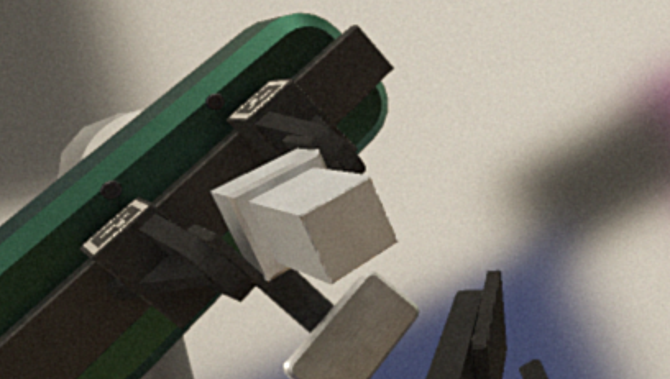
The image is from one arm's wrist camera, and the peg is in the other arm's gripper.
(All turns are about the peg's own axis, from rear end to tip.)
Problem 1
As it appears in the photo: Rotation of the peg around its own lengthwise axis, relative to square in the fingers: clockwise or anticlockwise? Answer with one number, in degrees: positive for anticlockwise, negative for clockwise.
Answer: -19
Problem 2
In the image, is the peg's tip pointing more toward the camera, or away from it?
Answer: toward
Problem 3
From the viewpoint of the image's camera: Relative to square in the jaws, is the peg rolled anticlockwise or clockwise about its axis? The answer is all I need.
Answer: clockwise
